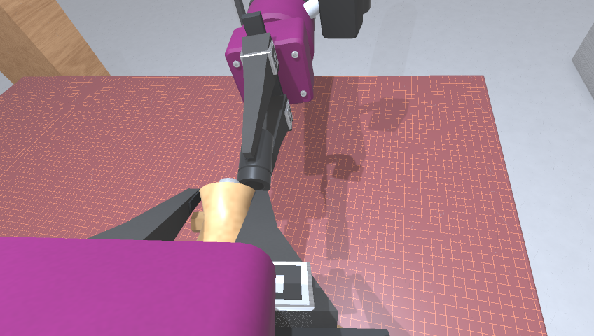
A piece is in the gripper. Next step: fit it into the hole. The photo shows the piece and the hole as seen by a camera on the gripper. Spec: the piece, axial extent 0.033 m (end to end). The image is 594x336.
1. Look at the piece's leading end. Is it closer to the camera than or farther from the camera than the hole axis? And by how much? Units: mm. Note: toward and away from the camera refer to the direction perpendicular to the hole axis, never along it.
closer, 18.5 mm
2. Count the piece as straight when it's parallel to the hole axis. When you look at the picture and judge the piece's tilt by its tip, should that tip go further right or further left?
The tip should go further right.
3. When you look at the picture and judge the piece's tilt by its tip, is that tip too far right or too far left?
The tip is too far left.
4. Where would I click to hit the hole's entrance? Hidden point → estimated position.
(253, 186)
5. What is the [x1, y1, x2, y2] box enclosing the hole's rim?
[242, 181, 264, 191]
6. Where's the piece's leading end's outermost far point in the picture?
(229, 186)
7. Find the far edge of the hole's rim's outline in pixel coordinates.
(252, 191)
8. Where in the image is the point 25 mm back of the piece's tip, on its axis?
(225, 231)
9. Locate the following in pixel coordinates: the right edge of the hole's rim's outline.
(264, 187)
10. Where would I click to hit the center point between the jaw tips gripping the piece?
(228, 194)
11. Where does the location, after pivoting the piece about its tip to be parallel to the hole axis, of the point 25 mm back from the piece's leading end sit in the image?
(222, 231)
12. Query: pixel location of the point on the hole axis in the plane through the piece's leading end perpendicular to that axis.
(252, 199)
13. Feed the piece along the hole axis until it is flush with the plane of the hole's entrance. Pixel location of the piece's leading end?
(231, 167)
